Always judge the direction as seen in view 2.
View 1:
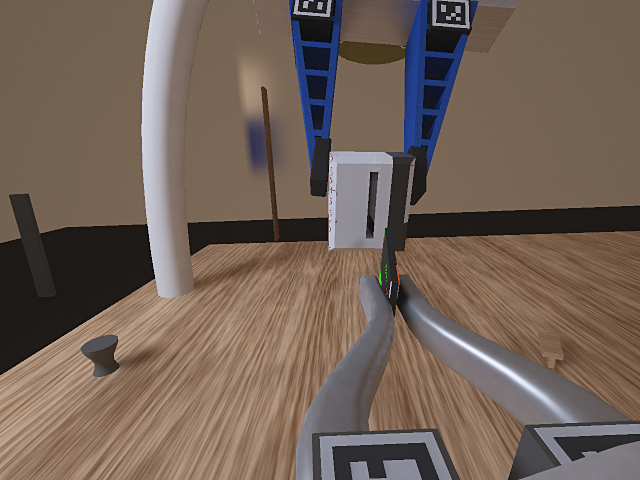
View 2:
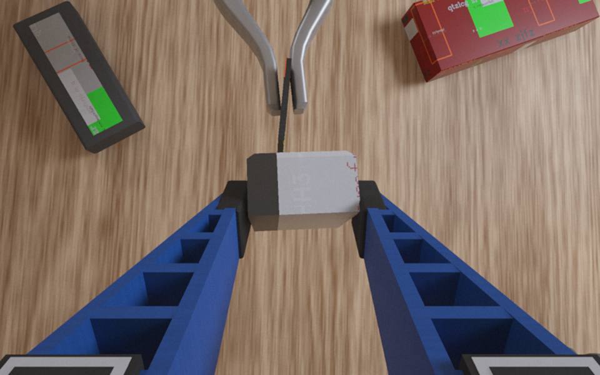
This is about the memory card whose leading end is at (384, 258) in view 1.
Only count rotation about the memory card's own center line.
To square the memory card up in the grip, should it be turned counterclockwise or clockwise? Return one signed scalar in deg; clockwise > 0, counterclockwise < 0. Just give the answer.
-1

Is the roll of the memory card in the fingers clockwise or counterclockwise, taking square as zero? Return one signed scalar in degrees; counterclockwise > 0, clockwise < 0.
-1
